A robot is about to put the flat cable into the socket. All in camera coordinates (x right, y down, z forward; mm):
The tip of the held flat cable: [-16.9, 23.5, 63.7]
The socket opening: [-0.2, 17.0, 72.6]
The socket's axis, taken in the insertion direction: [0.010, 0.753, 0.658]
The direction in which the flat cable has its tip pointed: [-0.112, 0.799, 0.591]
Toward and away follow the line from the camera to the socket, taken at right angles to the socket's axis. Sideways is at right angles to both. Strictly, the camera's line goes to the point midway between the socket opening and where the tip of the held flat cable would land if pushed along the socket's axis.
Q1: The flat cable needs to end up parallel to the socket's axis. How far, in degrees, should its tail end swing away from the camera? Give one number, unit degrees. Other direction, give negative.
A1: -3
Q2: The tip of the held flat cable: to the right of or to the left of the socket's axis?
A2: Left
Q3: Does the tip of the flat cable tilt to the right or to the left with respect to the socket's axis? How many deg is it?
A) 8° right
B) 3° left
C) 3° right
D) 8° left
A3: D
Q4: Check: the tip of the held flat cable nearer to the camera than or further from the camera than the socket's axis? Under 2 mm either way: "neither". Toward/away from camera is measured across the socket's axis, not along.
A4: Nearer
